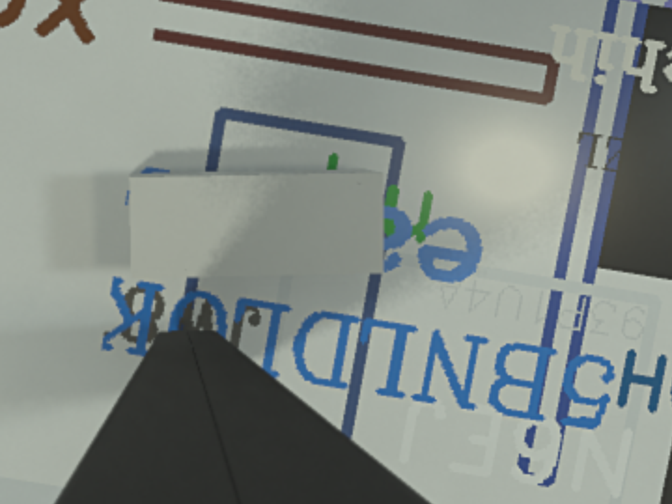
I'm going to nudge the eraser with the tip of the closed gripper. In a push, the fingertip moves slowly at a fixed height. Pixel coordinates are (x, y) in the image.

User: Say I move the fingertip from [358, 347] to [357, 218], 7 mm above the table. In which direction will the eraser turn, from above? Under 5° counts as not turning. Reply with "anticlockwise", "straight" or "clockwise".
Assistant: anticlockwise
